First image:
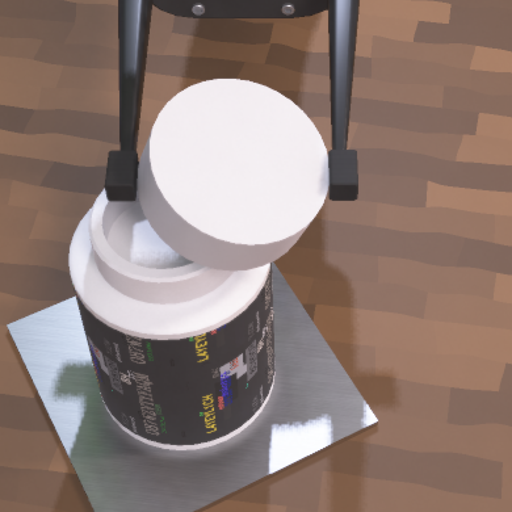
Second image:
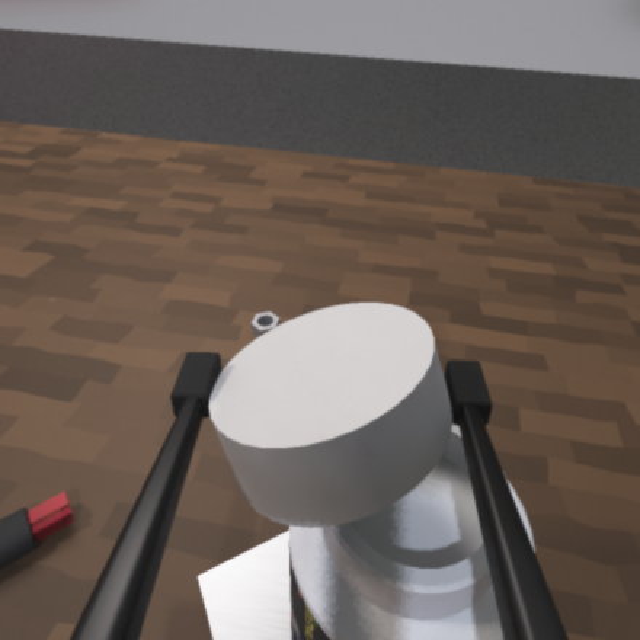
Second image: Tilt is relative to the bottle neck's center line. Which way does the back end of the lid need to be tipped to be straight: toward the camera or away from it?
The back end needs to be tipped toward the camera.
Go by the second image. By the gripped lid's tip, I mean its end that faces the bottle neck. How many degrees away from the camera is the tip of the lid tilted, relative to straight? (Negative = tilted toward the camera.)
-10°
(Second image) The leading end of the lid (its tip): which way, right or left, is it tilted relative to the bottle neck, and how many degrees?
Right, 19°
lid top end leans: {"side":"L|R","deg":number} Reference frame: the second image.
{"side":"L","deg":19}
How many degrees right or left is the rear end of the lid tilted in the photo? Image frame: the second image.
19° left.
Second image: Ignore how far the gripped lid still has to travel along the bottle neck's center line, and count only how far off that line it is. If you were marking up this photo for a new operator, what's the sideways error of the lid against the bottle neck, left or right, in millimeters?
Left, 20.9 mm
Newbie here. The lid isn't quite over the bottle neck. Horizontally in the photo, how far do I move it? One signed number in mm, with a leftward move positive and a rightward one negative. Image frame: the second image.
-20.9 mm
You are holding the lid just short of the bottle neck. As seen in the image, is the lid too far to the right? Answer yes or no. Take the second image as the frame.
No
